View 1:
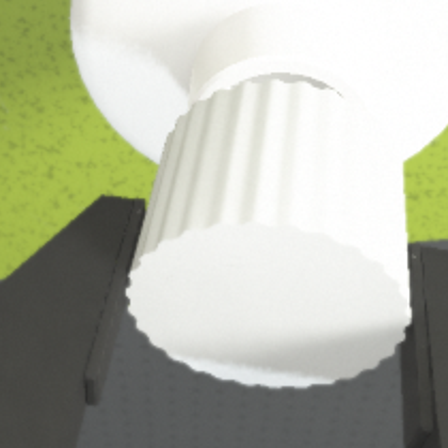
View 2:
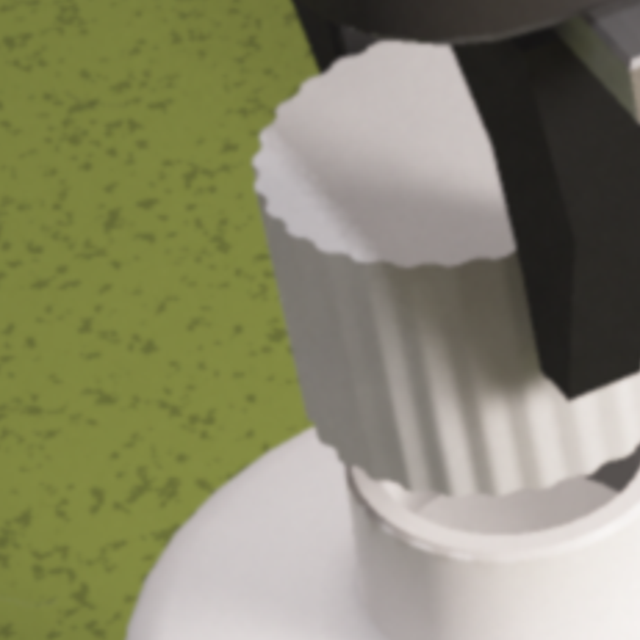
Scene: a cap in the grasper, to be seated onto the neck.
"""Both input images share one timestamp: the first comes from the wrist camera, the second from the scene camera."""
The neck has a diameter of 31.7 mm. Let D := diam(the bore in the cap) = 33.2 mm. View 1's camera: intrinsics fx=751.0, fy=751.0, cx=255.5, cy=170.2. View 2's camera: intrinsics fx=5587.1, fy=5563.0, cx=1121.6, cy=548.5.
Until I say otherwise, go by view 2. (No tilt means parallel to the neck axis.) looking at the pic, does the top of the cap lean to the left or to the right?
left
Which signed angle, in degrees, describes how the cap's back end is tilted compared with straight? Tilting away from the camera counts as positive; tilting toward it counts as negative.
+3°
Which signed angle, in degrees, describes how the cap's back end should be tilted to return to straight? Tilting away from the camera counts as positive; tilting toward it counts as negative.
-3°
